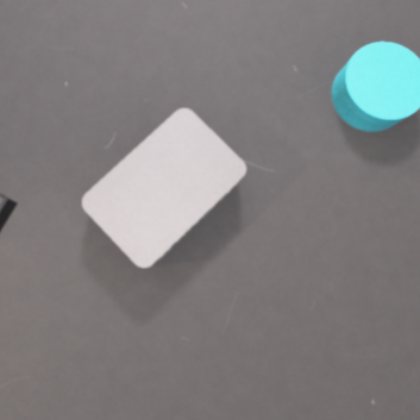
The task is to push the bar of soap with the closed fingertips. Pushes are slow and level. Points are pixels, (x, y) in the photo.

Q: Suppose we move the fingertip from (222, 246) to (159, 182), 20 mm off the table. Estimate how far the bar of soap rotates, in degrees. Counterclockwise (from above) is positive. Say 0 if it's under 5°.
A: 0
